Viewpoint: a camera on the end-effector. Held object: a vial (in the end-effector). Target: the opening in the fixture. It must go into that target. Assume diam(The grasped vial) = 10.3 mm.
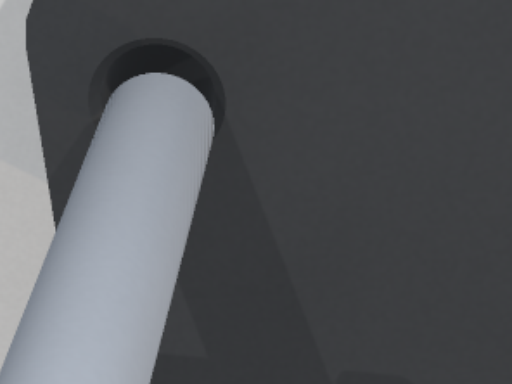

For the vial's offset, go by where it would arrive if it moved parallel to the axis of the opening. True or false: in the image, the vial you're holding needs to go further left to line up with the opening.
True
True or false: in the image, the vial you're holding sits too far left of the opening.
False
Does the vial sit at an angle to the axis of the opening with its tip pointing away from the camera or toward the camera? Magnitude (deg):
away, 1°
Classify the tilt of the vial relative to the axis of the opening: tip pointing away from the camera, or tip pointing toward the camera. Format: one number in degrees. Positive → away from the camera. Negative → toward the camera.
+1
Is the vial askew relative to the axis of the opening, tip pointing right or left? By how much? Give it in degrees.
right, 2°
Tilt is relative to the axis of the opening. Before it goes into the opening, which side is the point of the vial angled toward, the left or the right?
It's angled toward the right.
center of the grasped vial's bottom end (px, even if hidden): (159, 120)
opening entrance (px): (156, 102)
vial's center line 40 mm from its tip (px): (90, 334)
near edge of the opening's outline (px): (169, 50)
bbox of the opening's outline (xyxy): [99, 48, 214, 154]
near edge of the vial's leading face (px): (171, 75)
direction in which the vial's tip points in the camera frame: [0.15, -0.46, 0.88]
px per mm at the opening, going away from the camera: 9.6
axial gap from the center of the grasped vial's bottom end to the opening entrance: 3.5 mm
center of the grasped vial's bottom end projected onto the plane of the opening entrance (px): (163, 105)
